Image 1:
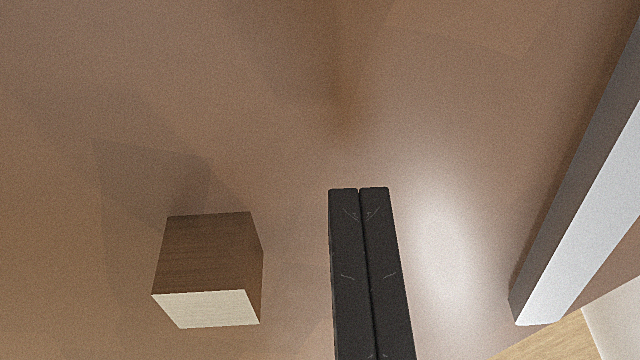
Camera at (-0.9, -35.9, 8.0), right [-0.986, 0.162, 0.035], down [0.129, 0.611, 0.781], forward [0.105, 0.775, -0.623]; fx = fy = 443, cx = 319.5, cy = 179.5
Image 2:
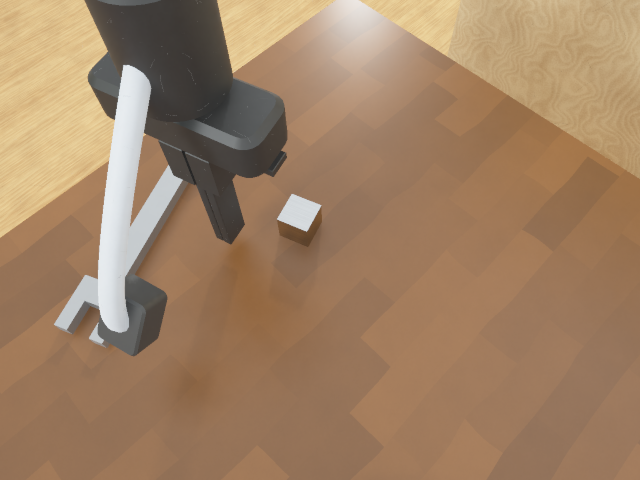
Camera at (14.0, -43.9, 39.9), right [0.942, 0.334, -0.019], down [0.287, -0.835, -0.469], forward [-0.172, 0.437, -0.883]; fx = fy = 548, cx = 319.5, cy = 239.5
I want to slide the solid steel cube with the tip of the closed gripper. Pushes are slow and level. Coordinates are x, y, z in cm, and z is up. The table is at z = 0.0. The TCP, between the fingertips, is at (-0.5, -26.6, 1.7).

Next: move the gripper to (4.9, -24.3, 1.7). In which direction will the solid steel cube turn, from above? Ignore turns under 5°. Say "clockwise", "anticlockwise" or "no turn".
anticlockwise

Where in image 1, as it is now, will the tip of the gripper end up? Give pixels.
(189, 274)

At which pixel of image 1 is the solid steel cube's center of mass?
(214, 270)

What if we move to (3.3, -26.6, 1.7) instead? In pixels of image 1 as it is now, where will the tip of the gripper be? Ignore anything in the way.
(214, 230)
